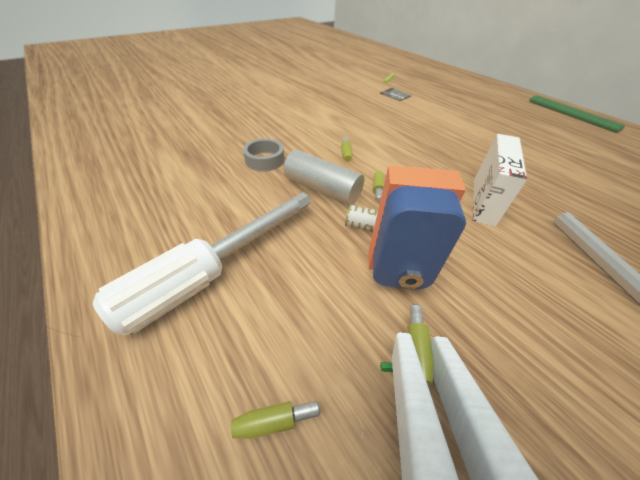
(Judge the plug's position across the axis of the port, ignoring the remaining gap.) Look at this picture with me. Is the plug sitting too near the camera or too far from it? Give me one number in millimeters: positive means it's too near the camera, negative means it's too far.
-3 mm
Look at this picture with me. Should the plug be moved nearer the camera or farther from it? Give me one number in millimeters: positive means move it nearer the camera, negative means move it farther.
+3 mm
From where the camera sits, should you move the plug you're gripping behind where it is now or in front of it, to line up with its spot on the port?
In front
